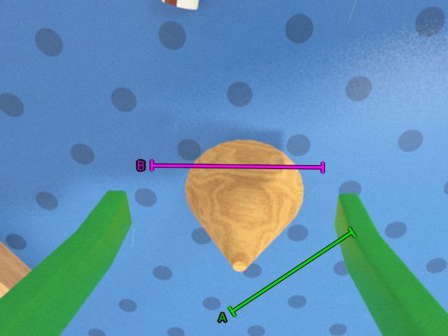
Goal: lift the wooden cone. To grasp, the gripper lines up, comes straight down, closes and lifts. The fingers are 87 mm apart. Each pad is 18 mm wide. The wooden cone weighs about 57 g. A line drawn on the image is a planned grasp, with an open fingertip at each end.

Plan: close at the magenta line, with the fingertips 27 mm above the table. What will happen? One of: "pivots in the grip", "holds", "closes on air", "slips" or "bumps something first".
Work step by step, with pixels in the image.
Open fingertips: (151, 165) and (322, 167)
Way in: clear.
Between the pads: nothing. They close 2 mm to the side of it.
Answer: closes on air
